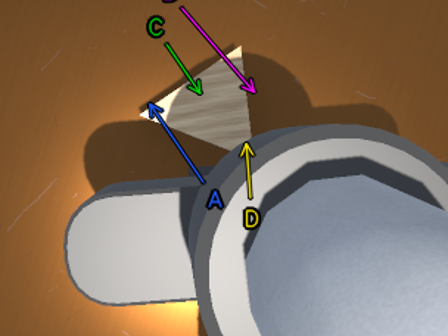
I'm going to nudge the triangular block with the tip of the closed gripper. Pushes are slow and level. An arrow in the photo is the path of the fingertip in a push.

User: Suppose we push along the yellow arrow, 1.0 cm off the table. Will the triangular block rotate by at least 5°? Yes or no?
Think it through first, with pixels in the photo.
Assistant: The push goes from [250, 198] to [246, 143].
In the photo, it goes mostly up.
The center of mass is at [209, 107].
The push's line passes right of the center of mass.
Pushing up, right of the center of mass, turns it counterclockwise.
Answer: Yes
